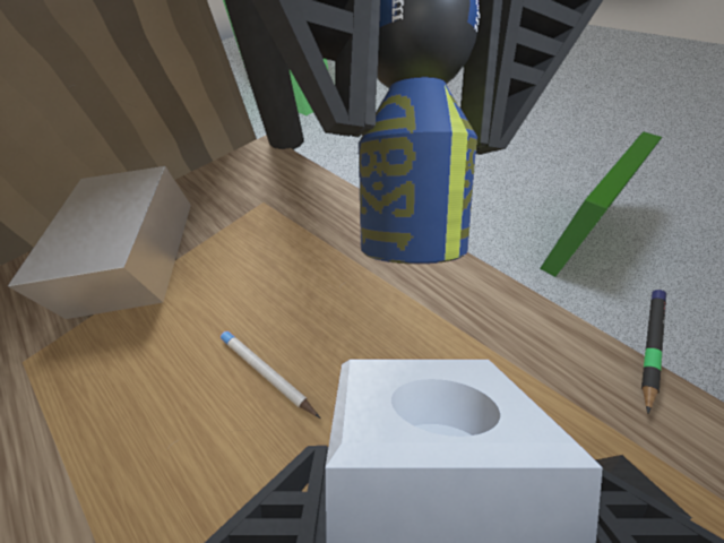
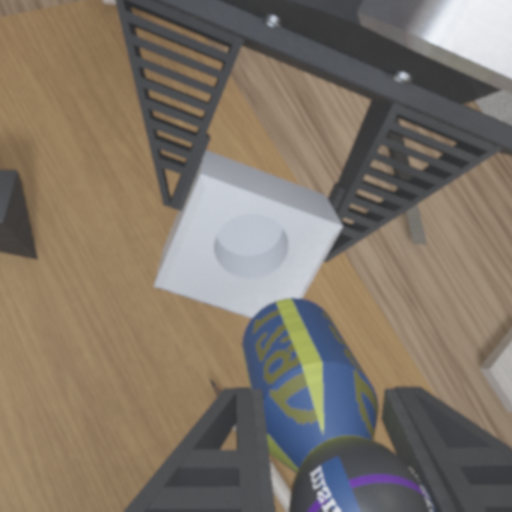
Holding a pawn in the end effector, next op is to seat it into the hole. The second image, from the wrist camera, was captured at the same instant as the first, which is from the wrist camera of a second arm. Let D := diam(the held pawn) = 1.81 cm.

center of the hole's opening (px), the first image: (443, 402)
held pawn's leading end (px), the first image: (412, 251)
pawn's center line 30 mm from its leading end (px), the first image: (418, 50)
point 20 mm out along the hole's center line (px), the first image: (446, 294)
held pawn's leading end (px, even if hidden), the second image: (288, 340)
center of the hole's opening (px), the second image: (251, 247)
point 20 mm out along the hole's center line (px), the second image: (257, 301)
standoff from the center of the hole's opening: 27.5 mm
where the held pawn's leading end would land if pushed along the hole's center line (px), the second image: (271, 256)
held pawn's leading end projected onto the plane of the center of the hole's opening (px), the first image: (410, 401)
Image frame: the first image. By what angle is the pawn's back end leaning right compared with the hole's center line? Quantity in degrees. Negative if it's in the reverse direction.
1
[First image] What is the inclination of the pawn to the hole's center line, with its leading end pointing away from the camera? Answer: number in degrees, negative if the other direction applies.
11
